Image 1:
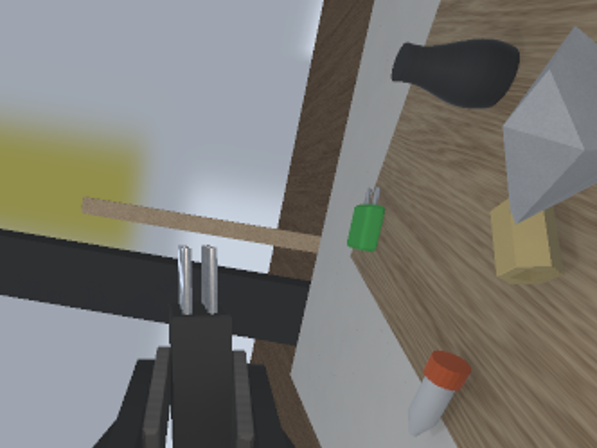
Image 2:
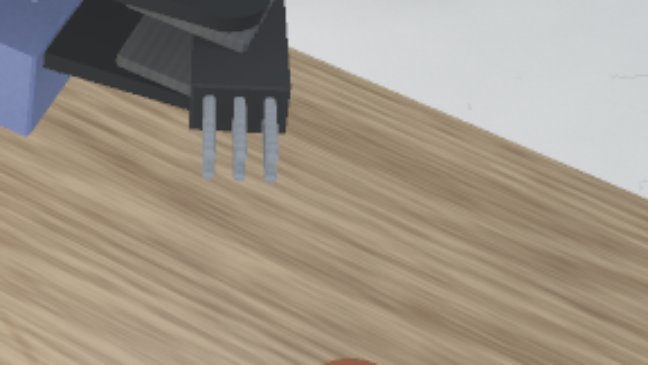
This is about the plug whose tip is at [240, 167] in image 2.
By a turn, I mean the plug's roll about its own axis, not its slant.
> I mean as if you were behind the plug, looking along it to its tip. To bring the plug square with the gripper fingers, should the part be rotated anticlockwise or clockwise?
Anticlockwise

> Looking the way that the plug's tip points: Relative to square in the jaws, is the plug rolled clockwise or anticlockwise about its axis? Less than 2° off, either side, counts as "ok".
Clockwise

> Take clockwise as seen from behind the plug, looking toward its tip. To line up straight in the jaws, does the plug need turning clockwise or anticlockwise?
Anticlockwise
